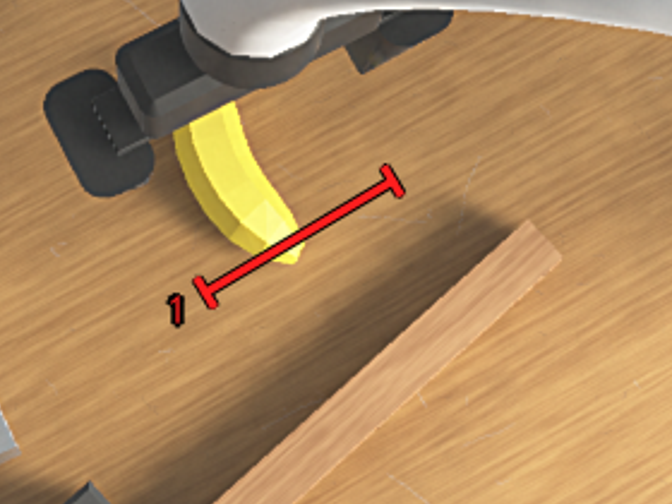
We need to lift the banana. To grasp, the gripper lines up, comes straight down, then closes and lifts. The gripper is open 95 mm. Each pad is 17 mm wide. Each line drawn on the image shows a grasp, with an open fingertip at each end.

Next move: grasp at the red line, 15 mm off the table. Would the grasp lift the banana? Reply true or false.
false
